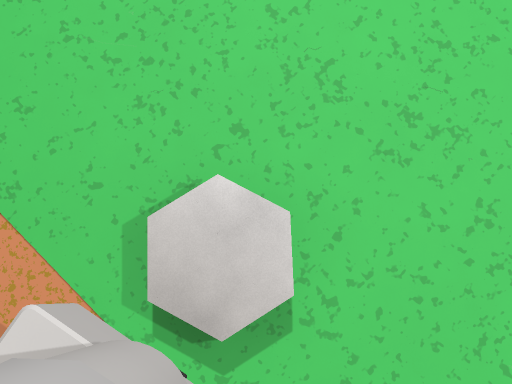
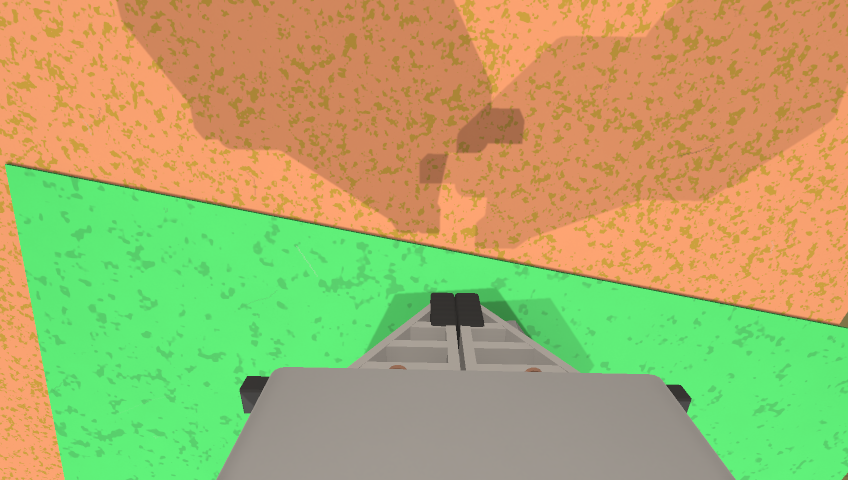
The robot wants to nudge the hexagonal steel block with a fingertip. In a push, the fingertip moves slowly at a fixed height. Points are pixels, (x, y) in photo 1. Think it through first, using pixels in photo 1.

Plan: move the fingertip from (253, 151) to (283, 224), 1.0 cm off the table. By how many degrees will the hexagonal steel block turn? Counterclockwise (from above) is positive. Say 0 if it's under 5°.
Center of mass: (221, 257)
Looking along the push, its line passes 3.8 cm left of the center of mass.
Pushing on the left turns it clockwise.
Answer: -17
